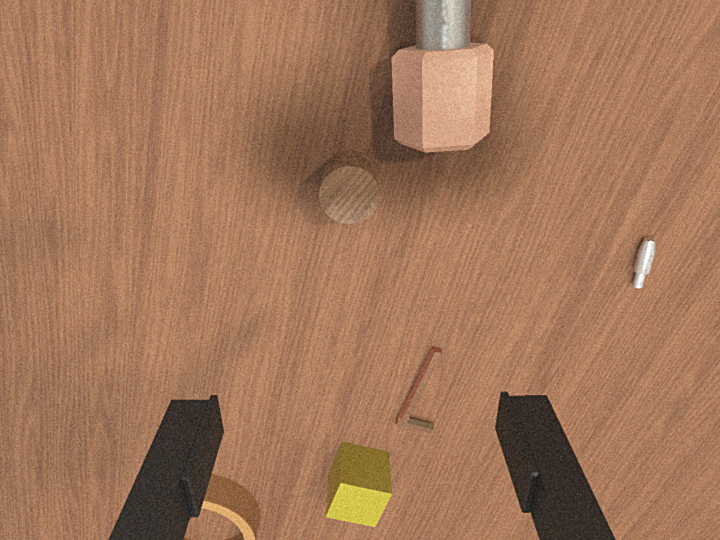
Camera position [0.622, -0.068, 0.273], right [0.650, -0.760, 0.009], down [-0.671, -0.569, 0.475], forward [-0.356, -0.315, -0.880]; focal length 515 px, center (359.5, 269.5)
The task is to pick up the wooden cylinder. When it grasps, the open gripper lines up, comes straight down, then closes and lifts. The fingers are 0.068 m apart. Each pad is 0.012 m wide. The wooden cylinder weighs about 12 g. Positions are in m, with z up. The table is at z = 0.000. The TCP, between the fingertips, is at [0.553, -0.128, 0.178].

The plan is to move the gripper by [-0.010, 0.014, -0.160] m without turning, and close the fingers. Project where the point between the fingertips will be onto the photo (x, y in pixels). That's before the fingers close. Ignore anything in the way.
[323, 187]

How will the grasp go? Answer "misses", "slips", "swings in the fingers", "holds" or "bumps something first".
holds

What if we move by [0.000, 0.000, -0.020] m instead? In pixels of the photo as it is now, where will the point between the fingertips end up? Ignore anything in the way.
[358, 360]

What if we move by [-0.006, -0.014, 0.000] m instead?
[384, 450]

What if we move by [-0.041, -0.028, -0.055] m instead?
[344, 405]

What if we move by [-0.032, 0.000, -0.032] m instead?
[294, 396]
